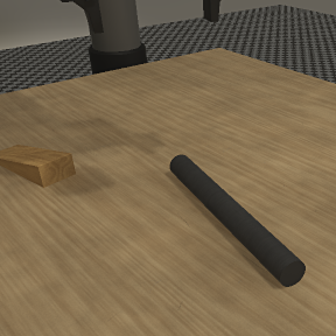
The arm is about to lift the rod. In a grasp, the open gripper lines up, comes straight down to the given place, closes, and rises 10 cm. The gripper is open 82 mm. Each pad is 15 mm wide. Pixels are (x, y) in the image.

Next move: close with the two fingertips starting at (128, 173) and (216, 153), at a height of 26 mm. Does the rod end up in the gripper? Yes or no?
No
